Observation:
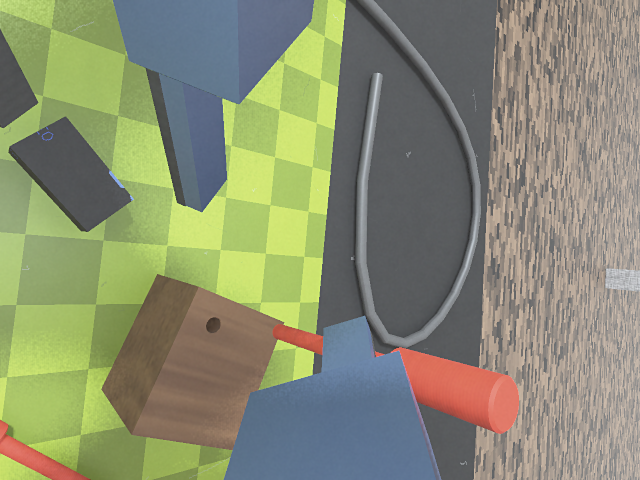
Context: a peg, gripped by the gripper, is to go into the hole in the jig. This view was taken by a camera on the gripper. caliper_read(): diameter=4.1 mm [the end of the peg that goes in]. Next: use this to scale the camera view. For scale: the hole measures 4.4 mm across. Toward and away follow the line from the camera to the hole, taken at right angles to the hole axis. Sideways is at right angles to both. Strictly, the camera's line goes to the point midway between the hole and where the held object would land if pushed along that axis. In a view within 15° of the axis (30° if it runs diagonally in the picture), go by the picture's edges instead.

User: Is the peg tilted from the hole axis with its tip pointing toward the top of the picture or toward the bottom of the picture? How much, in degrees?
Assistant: 1 degree down

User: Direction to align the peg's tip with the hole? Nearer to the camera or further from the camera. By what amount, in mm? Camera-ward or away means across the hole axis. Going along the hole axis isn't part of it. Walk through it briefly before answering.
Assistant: Tip at (279, 331), hole at (213, 325)
Gap along the axis ≈ 14.4 mm
Pushed straight in, it lands at (252, 321)
Its miss has a component of 33.7 px further from the camera
Scale that way ≈ 2.98 px/mm
Offset = 33.7 / 2.98 = 11.3 mm
So: 11.3 mm nearer

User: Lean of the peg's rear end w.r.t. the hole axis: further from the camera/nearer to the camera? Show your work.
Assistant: If it were straight, the peg would be seen about 37° from end-on
It's seen about 34° from end-on
Its rear end leans 37 - 34 = 3° nearer to the camera, so its tip points further from the camera
So: nearer

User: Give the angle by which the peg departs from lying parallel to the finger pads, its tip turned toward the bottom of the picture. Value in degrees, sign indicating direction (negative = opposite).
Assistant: 1
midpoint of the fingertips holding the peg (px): (355, 349)
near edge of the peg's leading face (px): (273, 329)
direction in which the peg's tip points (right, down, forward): [-0.60, 0.03, 0.80]
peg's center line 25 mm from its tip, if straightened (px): (341, 354)
